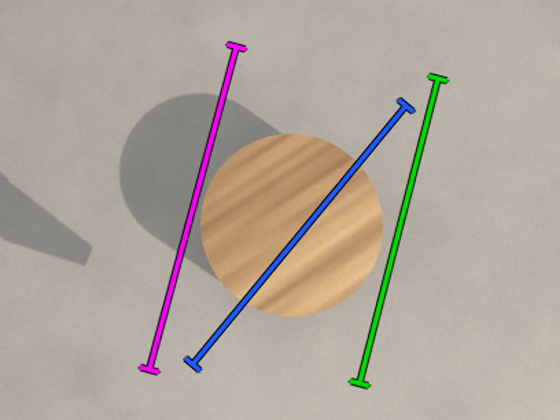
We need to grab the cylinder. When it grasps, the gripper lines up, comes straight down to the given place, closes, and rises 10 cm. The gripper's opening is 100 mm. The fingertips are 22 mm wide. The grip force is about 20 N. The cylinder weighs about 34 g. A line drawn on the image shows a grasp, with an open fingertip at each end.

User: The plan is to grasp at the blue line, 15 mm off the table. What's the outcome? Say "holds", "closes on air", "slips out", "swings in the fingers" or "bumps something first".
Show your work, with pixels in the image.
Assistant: Open fingertips: (192, 364) and (405, 105)
Way in: clear.
The fingers overlap it by 13 mm from their tips.
Width at the pads: 49 mm
Once gripped, the pads press on it head-on.
Weight: about 34 g
Center of mass: (288, 226), 4 mm horizontally from the middle of where it's gripped
The pads can hold that.
Answer: holds
